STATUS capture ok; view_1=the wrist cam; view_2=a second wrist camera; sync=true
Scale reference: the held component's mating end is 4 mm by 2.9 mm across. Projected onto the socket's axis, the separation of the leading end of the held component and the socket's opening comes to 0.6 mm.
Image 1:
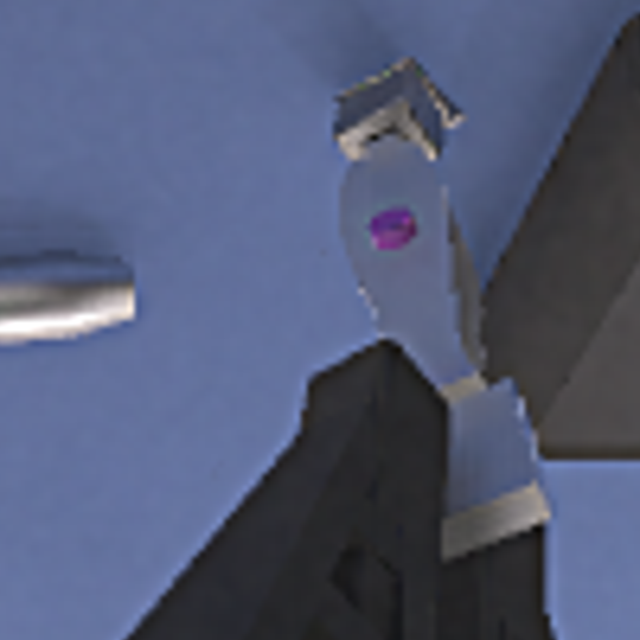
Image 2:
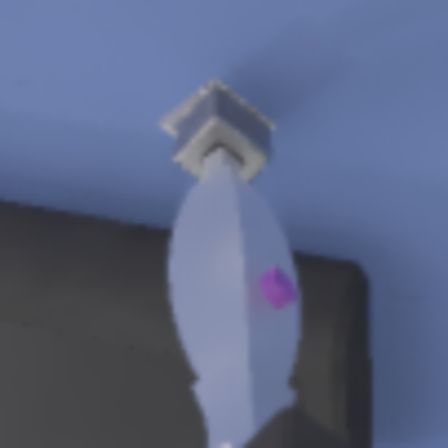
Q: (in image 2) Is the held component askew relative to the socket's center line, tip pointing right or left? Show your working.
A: Tip at x=222, y=162
30 mm back along its center line: x=240, y=343
If it were straight, that would be at x=223, y=302
The difference has a component of 15.9 px right
At about 10.25 px/mm, that's 15.9 / 10.25 = 1.6 mm
Its back end leans asin(1.6 / 30) = 3° that way, so its tip points left
Answer: left

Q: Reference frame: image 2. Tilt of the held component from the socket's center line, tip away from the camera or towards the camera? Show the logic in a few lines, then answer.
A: If it were straight, the held component would be seen about 26° from end-on
It's seen about 36° from end-on
Its back end leans 36 - 26 = 10° away from the camera, so its tip points towards the camera
Answer: towards
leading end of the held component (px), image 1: x=385, y=149
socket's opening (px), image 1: x=386, y=146
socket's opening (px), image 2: x=223, y=160
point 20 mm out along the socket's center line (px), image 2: x=223, y=248
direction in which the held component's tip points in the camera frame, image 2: [-0.12, -0.63, 0.77]
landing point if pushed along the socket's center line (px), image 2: x=222, y=160
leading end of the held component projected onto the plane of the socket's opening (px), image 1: x=386, y=146
